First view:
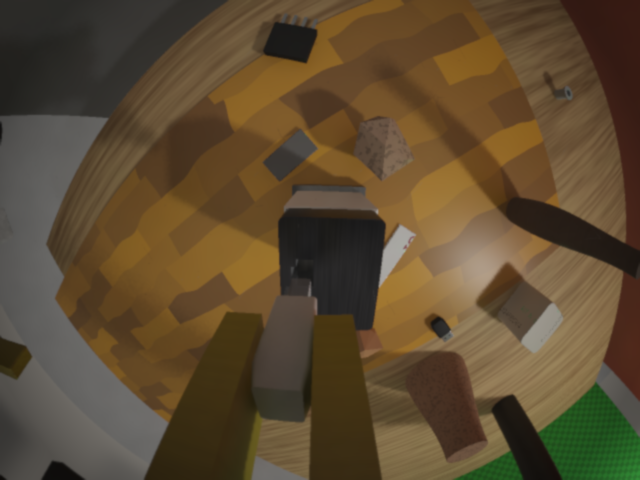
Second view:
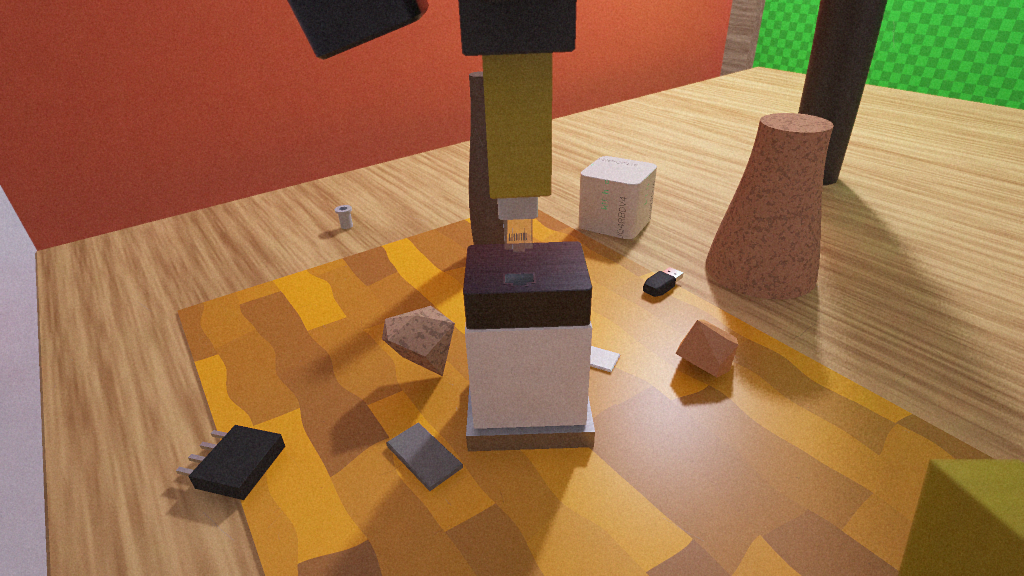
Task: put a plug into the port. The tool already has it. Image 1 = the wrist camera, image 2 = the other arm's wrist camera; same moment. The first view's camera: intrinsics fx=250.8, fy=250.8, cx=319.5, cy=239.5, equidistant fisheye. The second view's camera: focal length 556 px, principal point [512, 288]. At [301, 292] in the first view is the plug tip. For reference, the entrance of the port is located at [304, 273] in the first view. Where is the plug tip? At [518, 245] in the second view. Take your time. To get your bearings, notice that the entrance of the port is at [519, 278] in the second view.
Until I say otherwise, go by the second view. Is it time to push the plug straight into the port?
Yes. It's lined up and straight, so slide it straight in.

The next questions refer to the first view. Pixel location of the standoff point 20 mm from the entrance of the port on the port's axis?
[300, 298]

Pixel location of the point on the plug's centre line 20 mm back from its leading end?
[295, 326]

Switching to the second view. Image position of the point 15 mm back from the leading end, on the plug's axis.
[517, 213]

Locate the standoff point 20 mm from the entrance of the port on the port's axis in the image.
[518, 237]

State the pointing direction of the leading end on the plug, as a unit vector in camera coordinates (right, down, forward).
[0.03, 0.83, 0.56]

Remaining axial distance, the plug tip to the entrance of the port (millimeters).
16 mm

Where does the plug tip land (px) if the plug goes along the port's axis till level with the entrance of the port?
[519, 278]

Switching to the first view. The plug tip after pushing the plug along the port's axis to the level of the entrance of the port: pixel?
[305, 273]
